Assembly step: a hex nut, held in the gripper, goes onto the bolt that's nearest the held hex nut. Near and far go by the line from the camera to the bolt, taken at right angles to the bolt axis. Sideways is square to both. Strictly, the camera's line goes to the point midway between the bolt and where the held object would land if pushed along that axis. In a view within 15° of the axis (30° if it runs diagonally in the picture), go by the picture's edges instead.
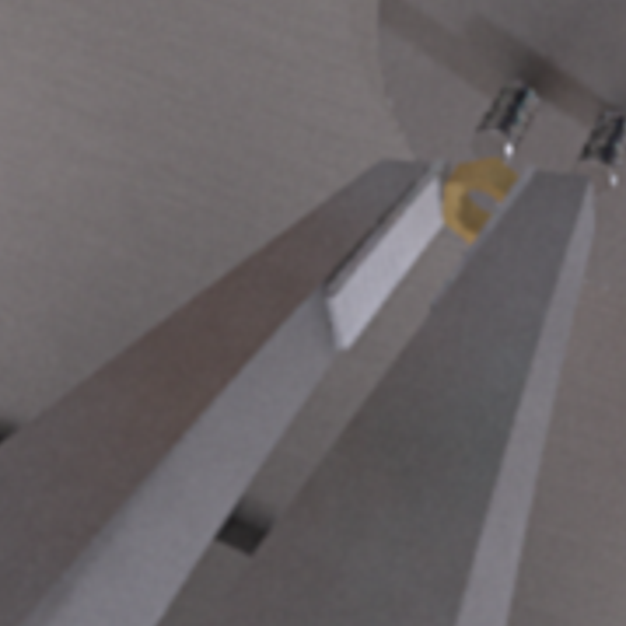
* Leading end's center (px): (492, 191)
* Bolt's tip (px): (490, 148)
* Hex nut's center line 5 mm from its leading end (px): (480, 213)
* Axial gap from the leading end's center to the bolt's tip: 9.8 mm
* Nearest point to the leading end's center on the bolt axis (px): (465, 189)
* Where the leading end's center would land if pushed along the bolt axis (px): (516, 148)
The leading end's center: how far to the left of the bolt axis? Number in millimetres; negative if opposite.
-3.0
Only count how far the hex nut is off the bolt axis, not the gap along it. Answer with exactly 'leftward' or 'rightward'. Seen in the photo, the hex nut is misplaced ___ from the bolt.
rightward
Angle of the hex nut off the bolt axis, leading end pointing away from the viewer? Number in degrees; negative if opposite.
2
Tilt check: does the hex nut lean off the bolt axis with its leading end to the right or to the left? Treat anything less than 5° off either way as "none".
none
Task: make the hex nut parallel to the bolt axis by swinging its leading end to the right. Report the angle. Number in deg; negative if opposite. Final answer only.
0
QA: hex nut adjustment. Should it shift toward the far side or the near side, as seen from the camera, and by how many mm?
Far side, 2.1 mm
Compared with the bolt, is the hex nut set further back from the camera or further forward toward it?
Further forward
